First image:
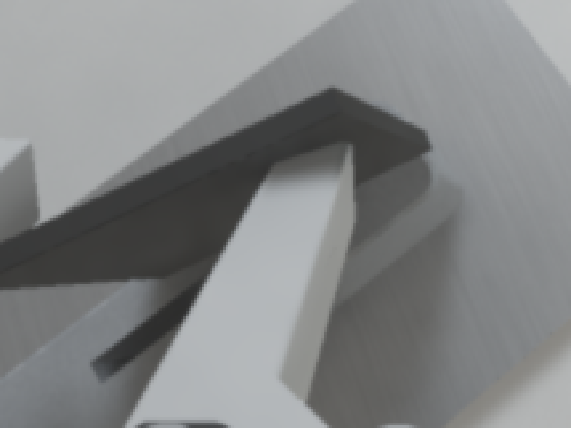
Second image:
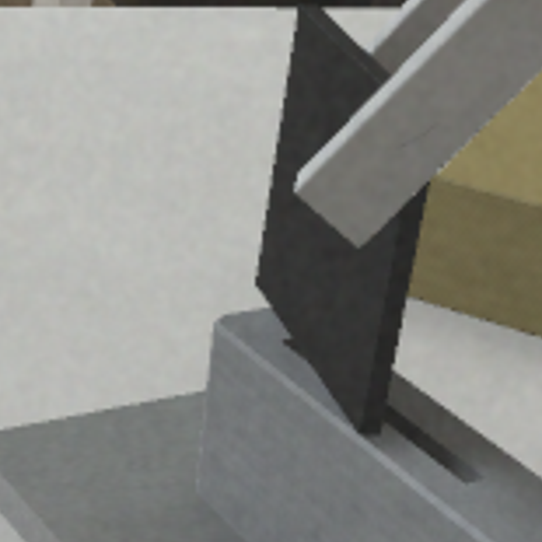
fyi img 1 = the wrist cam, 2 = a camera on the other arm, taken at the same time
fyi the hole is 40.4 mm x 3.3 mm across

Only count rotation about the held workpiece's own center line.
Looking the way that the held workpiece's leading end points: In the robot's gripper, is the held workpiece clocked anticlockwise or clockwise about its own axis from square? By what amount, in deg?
anticlockwise, 25.3°
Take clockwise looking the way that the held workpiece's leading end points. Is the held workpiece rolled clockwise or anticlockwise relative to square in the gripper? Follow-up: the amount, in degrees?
anticlockwise, 25.3°
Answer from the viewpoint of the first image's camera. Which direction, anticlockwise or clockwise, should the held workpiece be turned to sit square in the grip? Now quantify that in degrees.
clockwise, 25.3°
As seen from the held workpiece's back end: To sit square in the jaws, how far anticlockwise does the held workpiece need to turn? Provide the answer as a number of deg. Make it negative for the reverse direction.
-25.3
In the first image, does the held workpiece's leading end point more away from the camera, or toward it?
away
